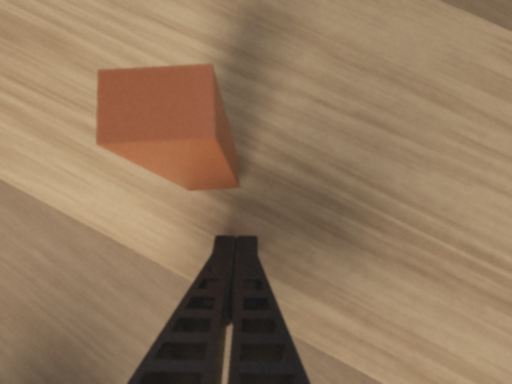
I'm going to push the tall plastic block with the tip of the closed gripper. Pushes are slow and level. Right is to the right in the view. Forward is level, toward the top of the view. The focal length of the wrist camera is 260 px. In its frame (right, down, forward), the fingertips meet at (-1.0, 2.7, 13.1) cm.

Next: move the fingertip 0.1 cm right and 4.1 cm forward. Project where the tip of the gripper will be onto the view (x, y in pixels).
(238, 166)

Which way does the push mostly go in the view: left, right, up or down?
up

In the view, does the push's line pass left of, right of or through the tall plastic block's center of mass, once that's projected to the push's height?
Right of it

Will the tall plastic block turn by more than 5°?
Yes

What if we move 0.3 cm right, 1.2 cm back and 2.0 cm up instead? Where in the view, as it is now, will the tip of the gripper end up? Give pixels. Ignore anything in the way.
(239, 279)

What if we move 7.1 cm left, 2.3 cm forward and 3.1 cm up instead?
(52, 192)

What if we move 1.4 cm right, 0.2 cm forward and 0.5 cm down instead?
(264, 240)
